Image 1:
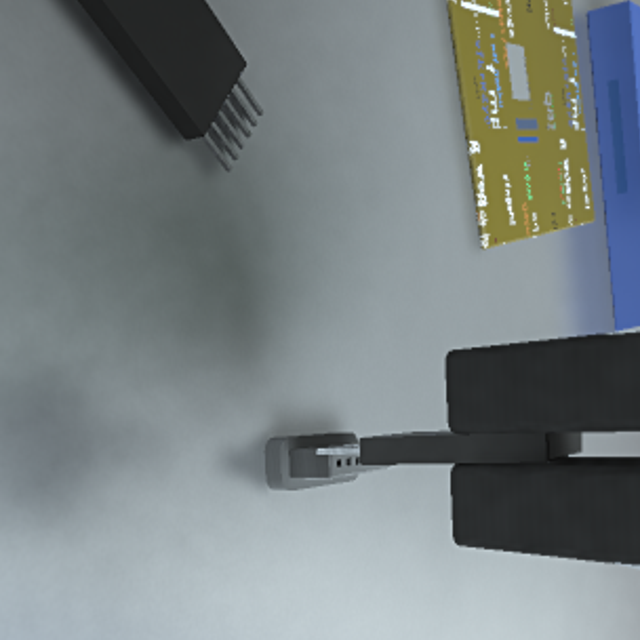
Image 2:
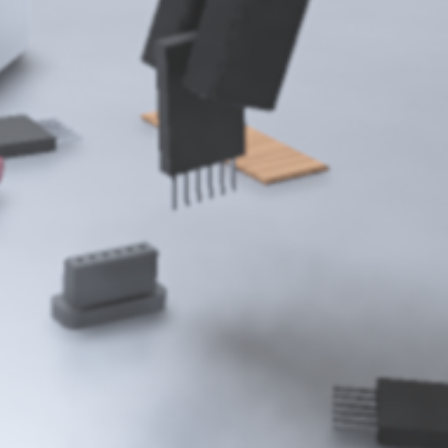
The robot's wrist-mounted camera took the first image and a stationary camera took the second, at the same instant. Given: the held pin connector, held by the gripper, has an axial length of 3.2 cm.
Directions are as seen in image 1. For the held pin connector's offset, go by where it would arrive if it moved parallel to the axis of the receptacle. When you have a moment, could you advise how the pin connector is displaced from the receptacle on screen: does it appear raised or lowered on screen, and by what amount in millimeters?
Raised, 1.7 mm
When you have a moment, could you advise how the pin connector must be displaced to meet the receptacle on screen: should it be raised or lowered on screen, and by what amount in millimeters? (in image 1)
Lowered, 1.7 mm
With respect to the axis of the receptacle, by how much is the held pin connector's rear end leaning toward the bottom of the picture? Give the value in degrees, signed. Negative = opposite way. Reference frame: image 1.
-0.7
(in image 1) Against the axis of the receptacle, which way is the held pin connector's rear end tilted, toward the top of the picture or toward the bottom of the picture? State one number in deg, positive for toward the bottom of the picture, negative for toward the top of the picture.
-0.7
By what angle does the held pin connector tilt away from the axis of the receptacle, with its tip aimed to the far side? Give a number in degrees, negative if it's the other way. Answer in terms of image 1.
-6.1
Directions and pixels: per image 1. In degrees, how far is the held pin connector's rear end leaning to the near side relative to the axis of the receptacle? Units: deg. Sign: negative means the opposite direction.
-6.1
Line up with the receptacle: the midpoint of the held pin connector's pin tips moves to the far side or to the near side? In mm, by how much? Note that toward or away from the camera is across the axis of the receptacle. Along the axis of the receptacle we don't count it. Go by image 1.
Far side, 17.3 mm
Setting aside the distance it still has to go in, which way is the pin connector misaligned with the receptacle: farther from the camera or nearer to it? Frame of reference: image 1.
Nearer
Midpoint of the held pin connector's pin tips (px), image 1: [341, 448]
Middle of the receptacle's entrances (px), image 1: [362, 459]
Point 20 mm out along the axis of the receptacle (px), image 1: [473, 459]
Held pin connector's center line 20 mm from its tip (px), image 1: [475, 445]
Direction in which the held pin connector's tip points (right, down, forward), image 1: [-0.91, 0.02, 0.41]
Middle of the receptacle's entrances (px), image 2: [111, 253]
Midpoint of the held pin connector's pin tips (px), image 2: [204, 199]
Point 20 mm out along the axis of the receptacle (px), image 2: [116, 148]
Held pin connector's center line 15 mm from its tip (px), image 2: [202, 123]
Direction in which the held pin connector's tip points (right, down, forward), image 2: [0.01, 0.92, 0.40]
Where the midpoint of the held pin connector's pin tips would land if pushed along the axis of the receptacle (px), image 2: [201, 242]
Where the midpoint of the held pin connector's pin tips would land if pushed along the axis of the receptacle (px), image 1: [294, 449]
